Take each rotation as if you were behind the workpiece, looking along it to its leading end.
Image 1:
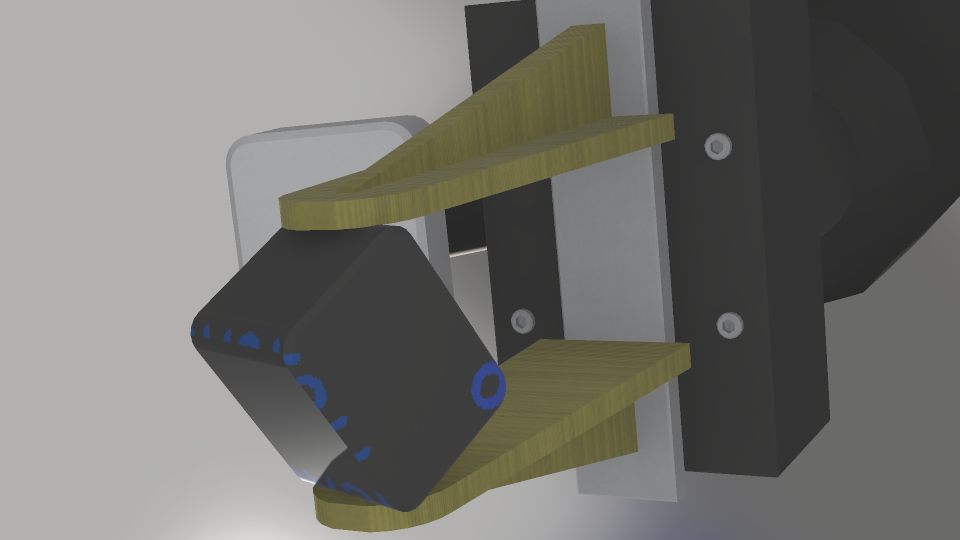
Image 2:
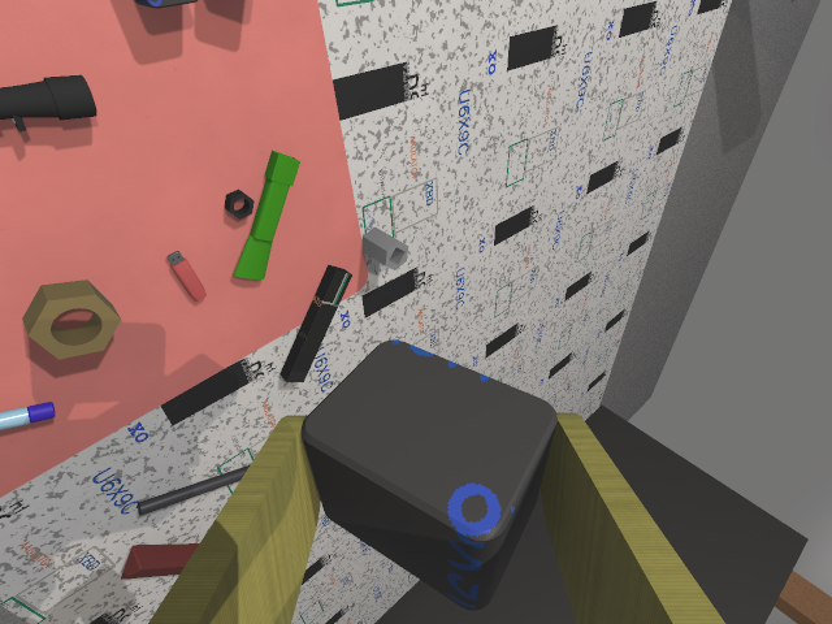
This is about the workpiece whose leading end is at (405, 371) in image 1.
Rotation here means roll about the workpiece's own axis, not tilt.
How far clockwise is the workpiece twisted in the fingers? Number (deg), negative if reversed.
32
